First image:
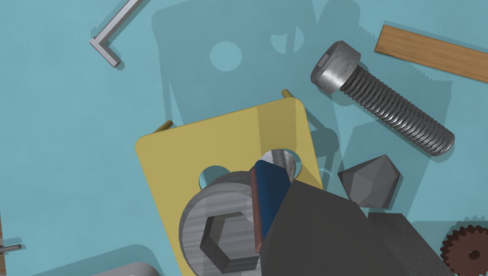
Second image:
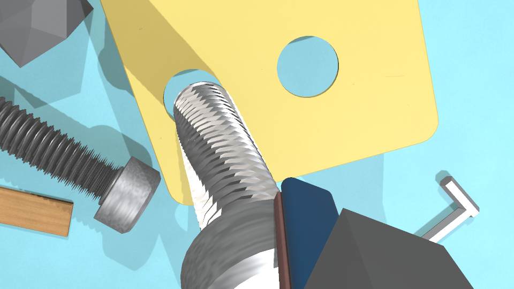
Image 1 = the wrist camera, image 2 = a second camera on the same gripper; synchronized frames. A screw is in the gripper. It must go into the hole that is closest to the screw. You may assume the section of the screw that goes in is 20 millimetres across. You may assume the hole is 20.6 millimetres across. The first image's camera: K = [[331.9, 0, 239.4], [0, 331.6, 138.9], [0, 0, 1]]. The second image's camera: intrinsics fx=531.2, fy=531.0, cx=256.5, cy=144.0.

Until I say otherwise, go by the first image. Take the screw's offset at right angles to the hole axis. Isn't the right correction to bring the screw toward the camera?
No

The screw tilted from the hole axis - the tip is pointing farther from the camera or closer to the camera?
Farther

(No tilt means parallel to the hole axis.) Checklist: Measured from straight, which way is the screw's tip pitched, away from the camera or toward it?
The tip is pitched 10.3° away from the camera.

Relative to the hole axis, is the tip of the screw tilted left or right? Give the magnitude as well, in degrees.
Right, 8.7°

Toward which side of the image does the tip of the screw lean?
Right

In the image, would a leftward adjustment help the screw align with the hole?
No

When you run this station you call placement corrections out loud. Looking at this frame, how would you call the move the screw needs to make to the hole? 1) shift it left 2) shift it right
2

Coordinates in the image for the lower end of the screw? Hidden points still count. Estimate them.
(278, 166)

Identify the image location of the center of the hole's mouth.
(283, 166)

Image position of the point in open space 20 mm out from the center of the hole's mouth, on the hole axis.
(286, 180)

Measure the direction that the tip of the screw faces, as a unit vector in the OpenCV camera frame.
[0.23, -0.12, 0.96]

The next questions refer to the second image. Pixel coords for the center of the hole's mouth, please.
(194, 99)

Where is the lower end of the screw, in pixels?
(203, 109)

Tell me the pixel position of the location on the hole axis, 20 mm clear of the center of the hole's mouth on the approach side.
(189, 114)

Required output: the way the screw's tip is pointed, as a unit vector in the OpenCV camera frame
[-0.23, -0.43, 0.88]

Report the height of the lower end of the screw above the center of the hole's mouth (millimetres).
5.4 mm

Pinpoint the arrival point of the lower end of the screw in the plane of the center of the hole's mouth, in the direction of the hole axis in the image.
(204, 105)

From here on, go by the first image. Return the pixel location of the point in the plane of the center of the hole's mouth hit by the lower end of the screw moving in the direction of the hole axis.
(277, 162)
